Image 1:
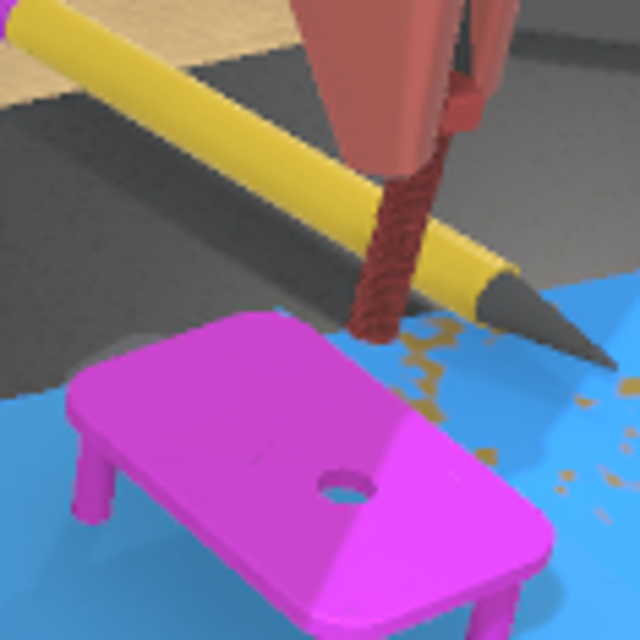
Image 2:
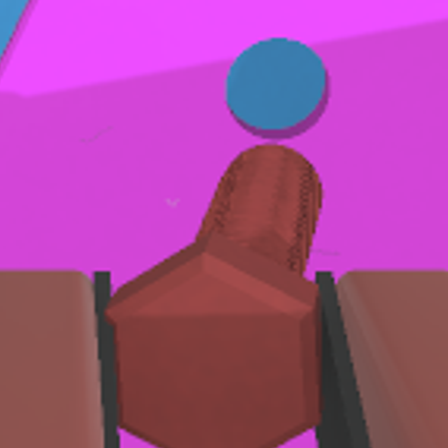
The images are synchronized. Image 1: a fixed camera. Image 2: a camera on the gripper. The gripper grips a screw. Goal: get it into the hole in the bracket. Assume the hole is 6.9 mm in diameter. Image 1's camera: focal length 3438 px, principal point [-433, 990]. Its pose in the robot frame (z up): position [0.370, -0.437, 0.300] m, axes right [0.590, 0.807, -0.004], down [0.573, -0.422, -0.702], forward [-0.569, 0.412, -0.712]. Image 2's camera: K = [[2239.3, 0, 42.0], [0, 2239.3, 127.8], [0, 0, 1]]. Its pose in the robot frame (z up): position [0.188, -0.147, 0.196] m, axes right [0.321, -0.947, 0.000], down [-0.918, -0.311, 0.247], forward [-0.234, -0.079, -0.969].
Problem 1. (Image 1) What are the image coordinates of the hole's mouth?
[346, 486]
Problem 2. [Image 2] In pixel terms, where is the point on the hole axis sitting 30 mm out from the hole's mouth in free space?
[335, 220]
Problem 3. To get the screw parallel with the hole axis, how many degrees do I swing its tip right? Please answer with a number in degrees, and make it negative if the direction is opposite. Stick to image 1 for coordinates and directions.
4
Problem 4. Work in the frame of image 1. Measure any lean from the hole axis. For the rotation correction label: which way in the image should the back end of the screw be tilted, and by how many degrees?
Left, 4°
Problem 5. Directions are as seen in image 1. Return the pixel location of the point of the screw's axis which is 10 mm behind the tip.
[393, 252]
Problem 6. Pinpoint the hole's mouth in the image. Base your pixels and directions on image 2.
[277, 89]
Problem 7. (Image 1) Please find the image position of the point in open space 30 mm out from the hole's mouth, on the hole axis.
[388, 269]
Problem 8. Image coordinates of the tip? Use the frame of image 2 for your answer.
[271, 191]
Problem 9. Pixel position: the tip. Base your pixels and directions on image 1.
[371, 333]
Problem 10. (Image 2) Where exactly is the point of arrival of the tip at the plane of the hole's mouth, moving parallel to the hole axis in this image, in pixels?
[242, 110]
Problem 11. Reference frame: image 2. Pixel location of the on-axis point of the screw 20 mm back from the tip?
[234, 300]
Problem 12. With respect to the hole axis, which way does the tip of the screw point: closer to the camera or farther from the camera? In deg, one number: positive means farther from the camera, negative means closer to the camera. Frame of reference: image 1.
-10
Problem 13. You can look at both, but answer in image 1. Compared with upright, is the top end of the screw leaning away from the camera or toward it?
away
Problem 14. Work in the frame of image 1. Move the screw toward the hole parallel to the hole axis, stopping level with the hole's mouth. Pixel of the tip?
[344, 472]
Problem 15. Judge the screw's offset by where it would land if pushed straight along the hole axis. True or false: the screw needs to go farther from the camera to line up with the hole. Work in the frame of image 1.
False
